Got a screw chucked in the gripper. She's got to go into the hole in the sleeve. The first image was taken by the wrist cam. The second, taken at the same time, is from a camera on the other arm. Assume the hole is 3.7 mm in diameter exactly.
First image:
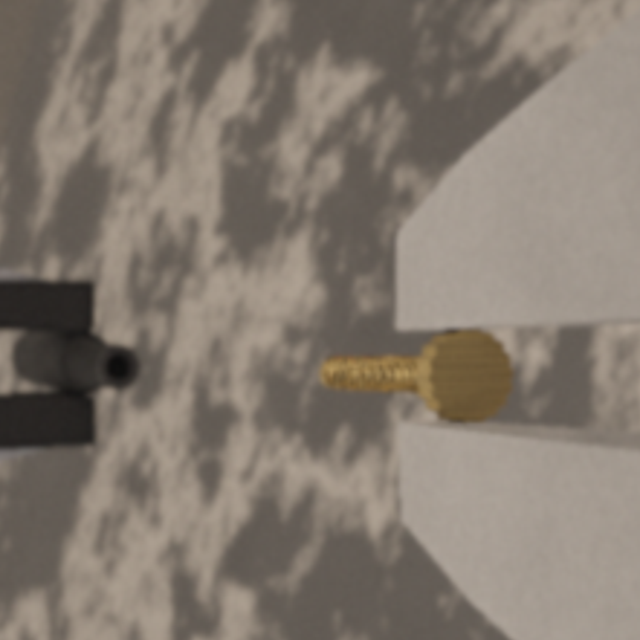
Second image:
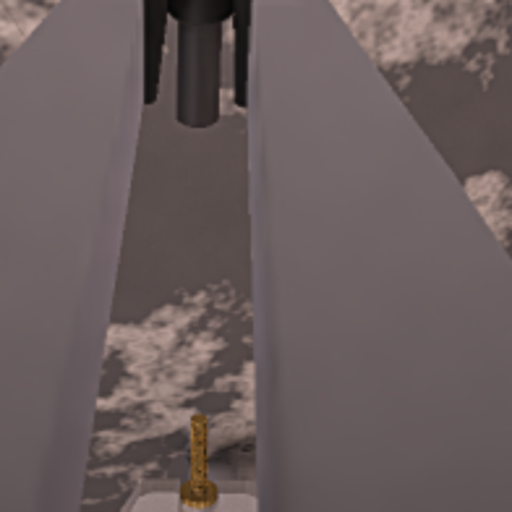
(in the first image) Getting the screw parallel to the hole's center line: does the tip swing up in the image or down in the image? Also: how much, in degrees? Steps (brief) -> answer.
Tip at (334, 372)
20 mm back along its center line: (438, 375)
If it were straight, that would be at (443, 381)
The difference has a component of 6.2 px up in the image
At about 13.05 px/mm, that's 6.2 / 13.05 = 0.5 mm
Its tail end leans asin(0.5 / 20) = 1° that way, so its tip points down in the image
Final answer: Up, 1 deg
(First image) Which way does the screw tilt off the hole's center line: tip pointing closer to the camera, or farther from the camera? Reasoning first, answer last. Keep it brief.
Tip at (334, 372)
20 mm back along its center line: (438, 375)
If it were straight, that would be at (443, 381)
The difference has a component of 6.0 px closer to the camera
At about 11.39 px/mm, that's 6.0 / 11.39 = 0.5 mm
Its tail end leans asin(0.5 / 20) = 1° that way, so its tip points farther from the camera
Final answer: Farther
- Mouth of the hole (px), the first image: (118, 367)
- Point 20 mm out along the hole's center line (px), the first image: (164, 372)
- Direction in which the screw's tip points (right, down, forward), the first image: [-0.52, 0.02, 0.86]
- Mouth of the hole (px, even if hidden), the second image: (197, 119)
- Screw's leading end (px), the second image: (198, 418)
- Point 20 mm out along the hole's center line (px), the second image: (194, 224)
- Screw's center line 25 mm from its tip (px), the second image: (199, 495)
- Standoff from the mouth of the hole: 68.1 mm
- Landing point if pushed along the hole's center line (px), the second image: (209, 118)
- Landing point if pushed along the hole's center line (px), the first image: (120, 353)
